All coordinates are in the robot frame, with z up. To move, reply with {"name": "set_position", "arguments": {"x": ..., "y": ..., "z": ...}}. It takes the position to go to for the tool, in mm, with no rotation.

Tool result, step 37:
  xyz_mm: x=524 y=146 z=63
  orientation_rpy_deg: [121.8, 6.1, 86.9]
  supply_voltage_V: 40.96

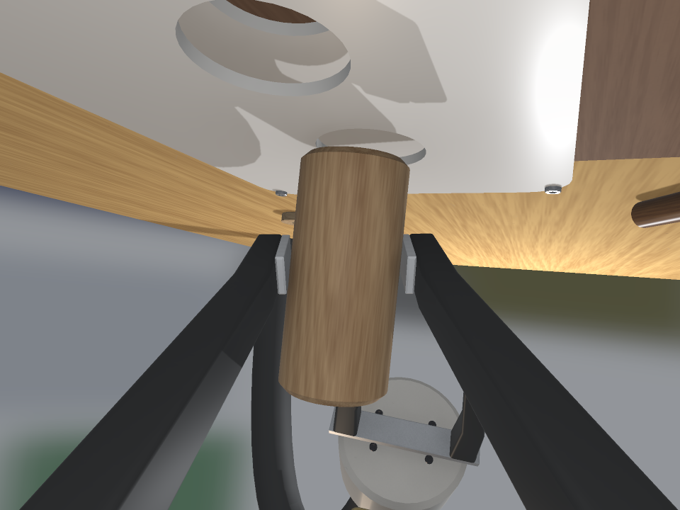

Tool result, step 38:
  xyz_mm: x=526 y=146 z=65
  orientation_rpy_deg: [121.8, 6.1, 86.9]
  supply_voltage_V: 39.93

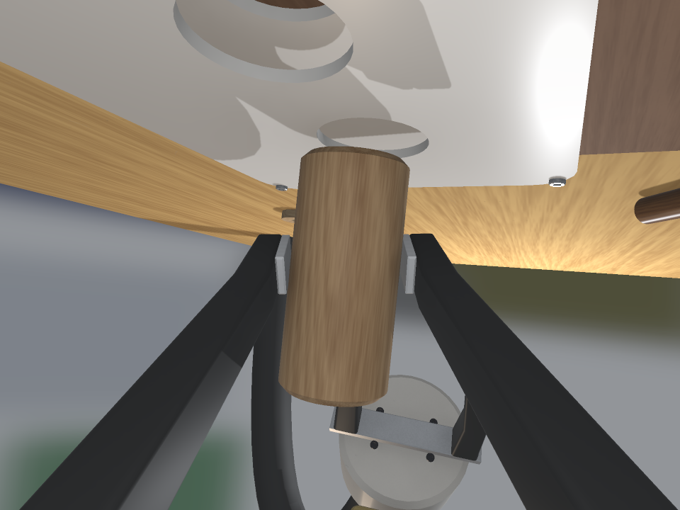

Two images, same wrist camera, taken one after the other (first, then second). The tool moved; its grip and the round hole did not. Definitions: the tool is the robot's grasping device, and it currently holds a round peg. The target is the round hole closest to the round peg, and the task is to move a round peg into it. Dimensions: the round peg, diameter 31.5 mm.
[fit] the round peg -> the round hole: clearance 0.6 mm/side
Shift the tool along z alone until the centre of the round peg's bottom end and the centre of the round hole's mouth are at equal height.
{"name": "set_position", "arguments": {"x": 526, "y": 146, "z": 59}}
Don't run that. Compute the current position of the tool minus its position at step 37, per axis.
x=2 y=0 z=2
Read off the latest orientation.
[121.8, 6.1, 86.9]
